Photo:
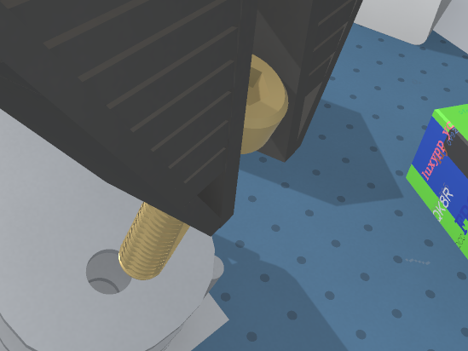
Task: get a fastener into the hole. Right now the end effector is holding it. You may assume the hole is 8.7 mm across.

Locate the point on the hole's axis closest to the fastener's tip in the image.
(121, 239)
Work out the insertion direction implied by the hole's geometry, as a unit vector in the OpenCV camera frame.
[-0.26, 0.59, 0.76]
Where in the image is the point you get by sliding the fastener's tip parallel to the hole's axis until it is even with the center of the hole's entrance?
(127, 289)
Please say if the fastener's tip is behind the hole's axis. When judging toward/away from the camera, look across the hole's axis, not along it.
No
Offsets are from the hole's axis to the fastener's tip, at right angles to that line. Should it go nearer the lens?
No
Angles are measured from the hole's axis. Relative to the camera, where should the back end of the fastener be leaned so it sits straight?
Toward the camera
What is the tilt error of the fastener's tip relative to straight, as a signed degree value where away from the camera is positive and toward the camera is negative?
-6°
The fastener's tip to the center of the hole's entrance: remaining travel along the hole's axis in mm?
14.3 mm
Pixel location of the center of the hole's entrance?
(109, 271)
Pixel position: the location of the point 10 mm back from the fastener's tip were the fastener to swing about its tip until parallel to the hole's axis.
(152, 233)
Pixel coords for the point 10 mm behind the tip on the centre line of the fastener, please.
(157, 229)
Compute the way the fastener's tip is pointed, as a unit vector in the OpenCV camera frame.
[-0.34, 0.64, 0.69]
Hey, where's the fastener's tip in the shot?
(140, 258)
